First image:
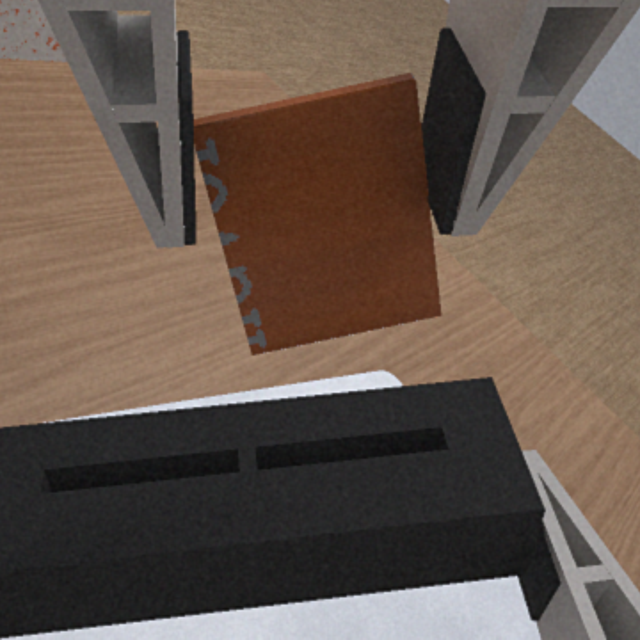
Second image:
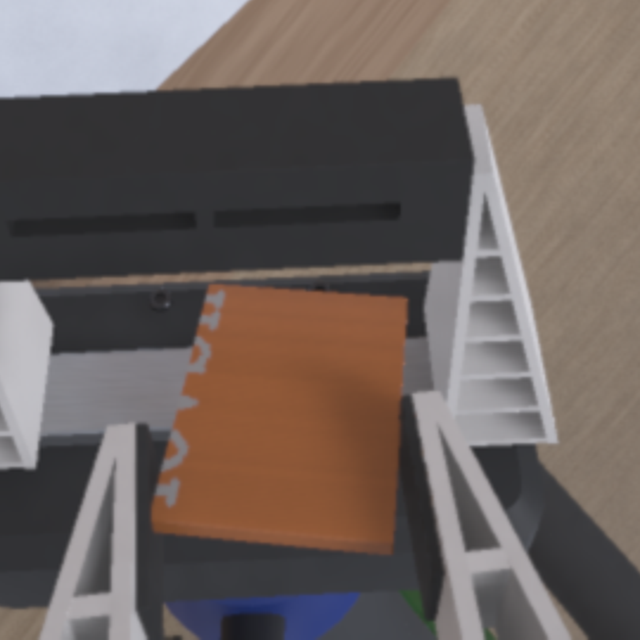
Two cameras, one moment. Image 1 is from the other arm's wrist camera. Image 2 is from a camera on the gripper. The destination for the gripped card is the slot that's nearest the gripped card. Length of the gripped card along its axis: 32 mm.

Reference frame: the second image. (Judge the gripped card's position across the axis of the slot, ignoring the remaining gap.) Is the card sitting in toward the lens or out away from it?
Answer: in
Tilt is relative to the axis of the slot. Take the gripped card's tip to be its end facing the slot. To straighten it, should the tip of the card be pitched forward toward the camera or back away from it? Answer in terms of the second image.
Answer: The tip should be pitched forward toward the camera.
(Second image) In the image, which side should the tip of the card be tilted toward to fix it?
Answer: Left
